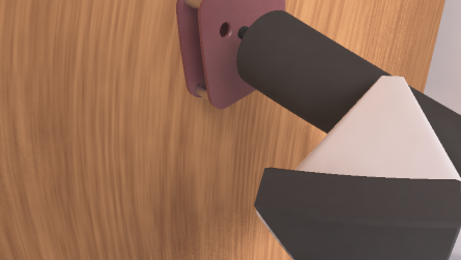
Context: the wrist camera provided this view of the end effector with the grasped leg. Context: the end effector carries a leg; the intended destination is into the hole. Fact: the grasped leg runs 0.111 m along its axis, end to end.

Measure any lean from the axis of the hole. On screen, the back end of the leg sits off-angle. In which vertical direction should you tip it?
Up

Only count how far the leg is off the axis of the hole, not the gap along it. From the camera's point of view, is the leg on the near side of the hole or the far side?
The near side.

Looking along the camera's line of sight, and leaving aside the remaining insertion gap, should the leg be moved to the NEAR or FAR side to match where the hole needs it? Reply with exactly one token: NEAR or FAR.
FAR

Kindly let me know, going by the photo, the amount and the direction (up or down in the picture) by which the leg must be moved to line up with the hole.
Down, 1.6 mm

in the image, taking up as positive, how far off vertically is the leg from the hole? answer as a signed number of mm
+1.6 mm

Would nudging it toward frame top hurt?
Yes

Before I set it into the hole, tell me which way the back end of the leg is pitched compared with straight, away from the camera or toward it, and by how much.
Toward the camera by 2°

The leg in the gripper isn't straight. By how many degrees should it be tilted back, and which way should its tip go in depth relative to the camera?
2°, tip toward the camera
